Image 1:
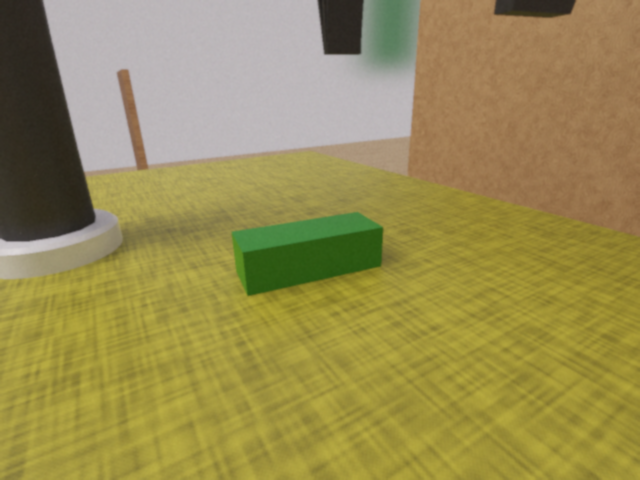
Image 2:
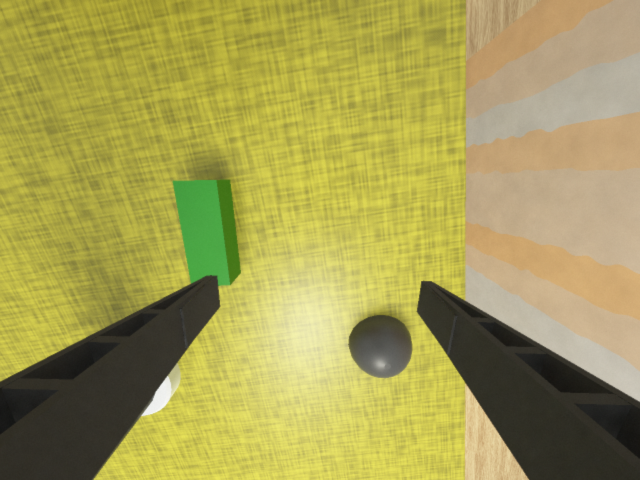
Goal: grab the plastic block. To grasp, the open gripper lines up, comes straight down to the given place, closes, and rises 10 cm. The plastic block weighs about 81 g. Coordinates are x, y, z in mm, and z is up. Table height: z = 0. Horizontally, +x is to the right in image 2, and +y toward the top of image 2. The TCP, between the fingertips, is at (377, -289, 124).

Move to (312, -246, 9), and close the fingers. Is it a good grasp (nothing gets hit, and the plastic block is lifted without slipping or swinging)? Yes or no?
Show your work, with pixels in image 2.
Open fingertips: (195, 183) and (295, 186)
Their height above the table: 9 mm
Way in: a finger hits the plastic block at (181, 180).
Answer: No

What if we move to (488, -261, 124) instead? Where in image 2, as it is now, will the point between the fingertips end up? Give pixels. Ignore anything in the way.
(596, 231)

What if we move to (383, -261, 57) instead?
(329, 210)

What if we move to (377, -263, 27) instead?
(320, 207)

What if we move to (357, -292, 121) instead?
(274, 296)

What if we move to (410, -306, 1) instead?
(355, 248)

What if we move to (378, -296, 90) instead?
(321, 276)

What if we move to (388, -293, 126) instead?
(343, 305)

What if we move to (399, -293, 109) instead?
(363, 286)
